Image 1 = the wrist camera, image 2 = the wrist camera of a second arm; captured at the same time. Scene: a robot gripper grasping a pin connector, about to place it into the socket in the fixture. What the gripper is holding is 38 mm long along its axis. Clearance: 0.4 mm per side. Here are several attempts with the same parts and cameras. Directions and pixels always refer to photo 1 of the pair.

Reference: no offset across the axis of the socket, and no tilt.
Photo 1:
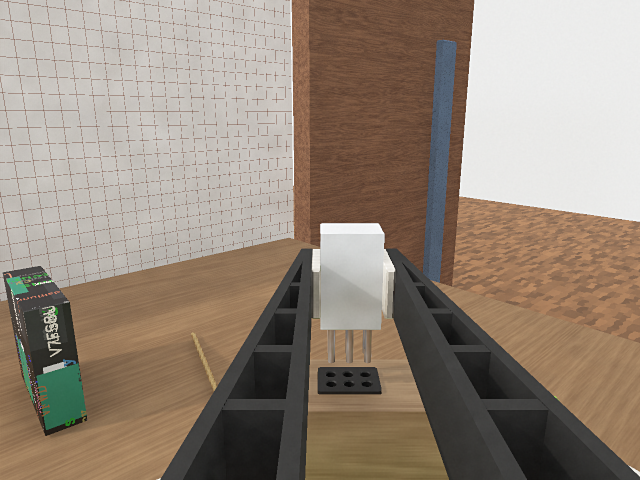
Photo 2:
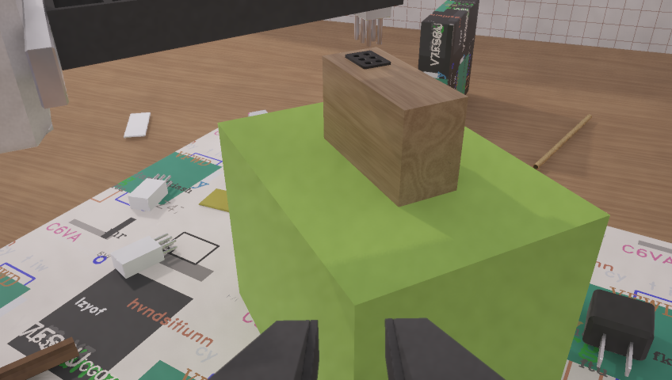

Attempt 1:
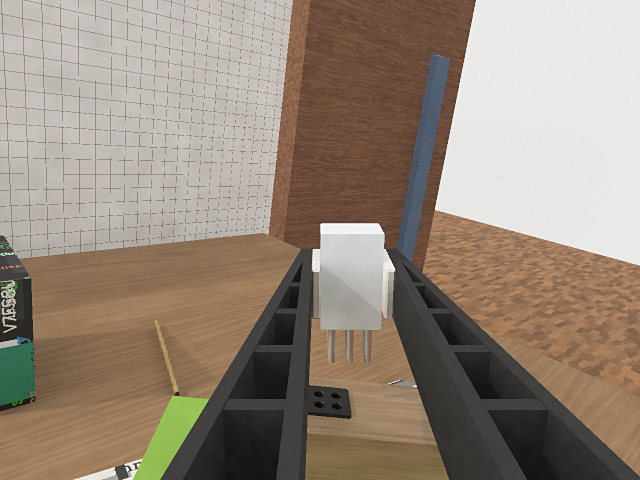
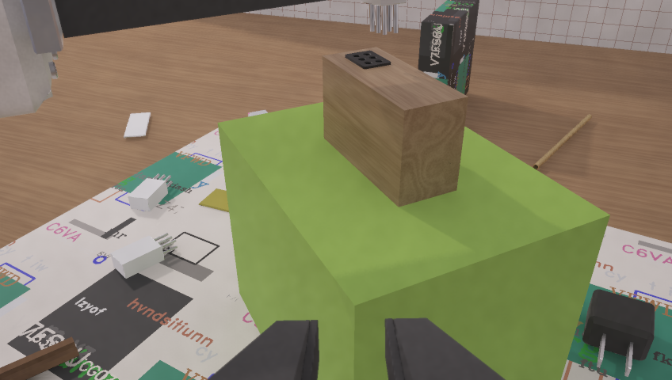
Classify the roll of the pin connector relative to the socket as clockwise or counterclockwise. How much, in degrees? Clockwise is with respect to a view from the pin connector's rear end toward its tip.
Clockwise, 1.6 deg
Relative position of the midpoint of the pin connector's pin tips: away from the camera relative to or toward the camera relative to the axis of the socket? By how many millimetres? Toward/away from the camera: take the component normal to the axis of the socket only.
Away, 4.2 mm
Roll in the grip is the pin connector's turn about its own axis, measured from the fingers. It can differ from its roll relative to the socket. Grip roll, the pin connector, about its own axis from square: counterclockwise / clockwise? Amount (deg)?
0.0 deg

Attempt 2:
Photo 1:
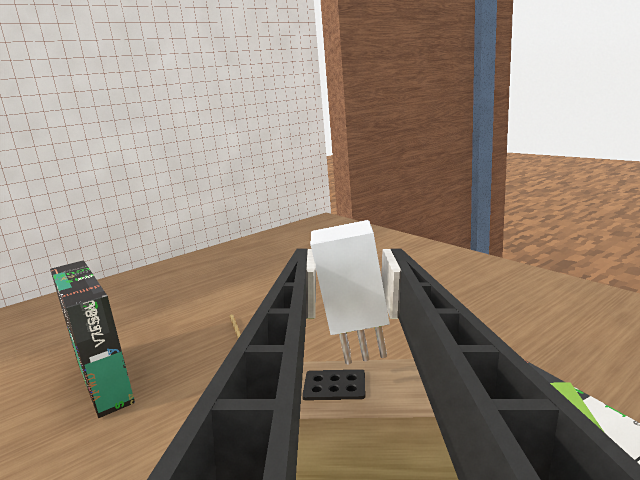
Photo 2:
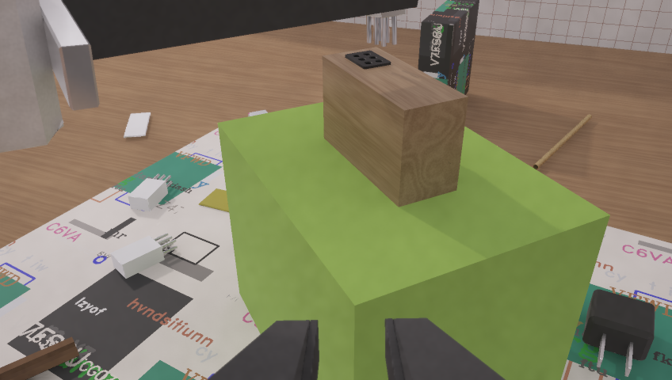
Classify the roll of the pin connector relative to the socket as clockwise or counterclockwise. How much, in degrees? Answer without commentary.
Counterclockwise, 4.9 deg
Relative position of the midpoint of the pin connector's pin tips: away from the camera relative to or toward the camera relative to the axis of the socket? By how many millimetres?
Away, 0.3 mm
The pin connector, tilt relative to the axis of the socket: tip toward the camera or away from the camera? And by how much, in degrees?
Toward, 0.6 deg
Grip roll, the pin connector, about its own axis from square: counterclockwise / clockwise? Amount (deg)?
Counterclockwise, 0.1 deg

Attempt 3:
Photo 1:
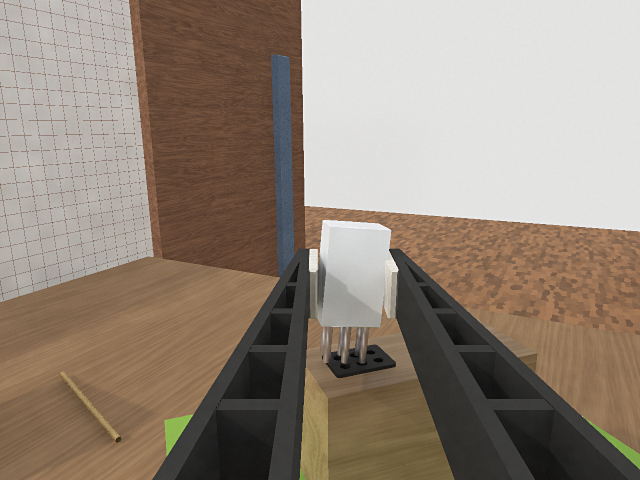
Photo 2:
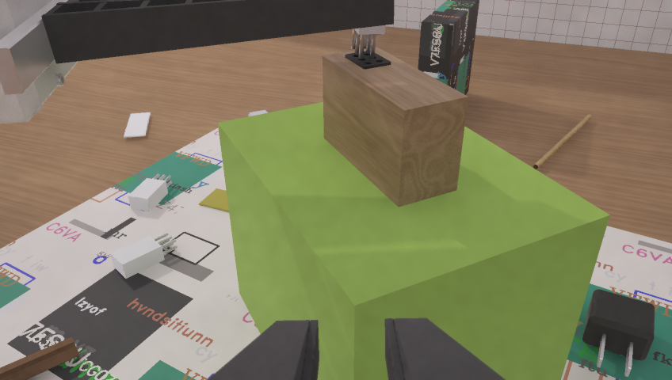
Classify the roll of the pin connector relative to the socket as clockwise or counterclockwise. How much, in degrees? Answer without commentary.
Clockwise, 10.3 deg
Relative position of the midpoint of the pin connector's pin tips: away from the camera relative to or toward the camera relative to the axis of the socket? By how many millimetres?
Toward, 1.7 mm
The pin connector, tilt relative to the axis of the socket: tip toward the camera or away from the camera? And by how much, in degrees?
Toward, 4.4 deg
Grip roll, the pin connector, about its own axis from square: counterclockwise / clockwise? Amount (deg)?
Counterclockwise, 9.8 deg

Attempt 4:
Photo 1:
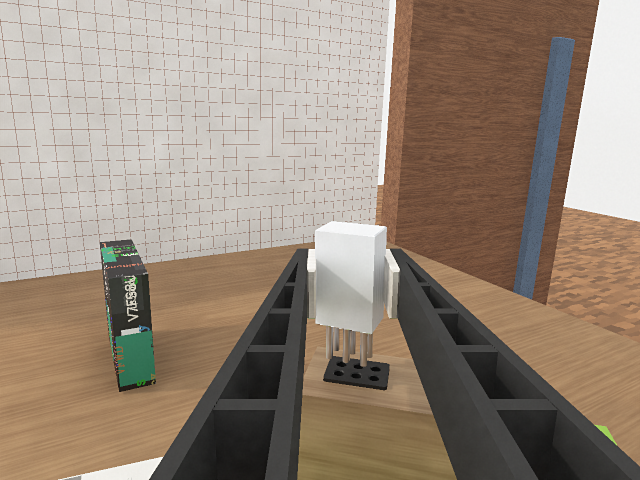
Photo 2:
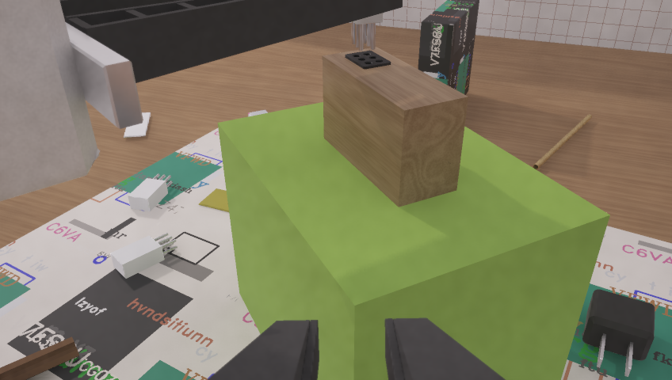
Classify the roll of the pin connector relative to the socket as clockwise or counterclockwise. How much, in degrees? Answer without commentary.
Clockwise, 11.4 deg
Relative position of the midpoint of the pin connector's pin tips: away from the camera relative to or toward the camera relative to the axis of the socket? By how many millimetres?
Toward, 0.5 mm
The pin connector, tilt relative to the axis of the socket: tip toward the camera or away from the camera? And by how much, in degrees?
Toward, 0.3 deg
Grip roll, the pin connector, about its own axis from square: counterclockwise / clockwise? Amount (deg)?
Clockwise, 23.4 deg

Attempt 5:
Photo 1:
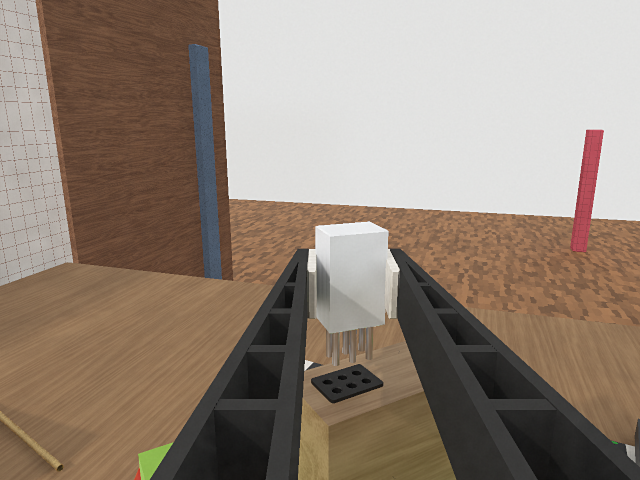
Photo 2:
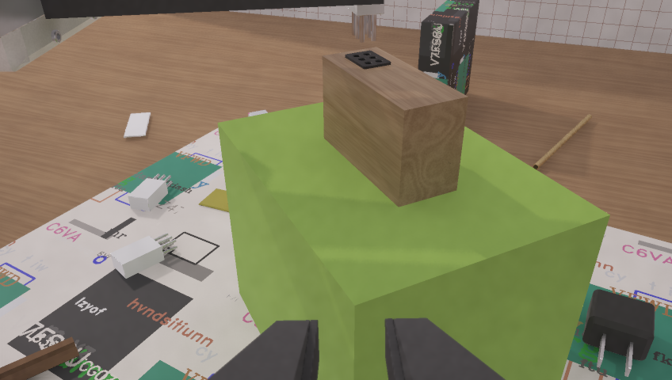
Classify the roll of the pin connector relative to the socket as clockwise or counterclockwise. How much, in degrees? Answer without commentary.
Clockwise, 10.1 deg
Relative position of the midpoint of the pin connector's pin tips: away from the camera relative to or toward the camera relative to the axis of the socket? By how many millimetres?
Toward, 1.7 mm
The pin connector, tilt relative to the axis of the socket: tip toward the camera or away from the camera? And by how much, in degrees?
Away, 0.4 deg
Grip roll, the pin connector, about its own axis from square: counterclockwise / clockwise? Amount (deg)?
Counterclockwise, 19.5 deg
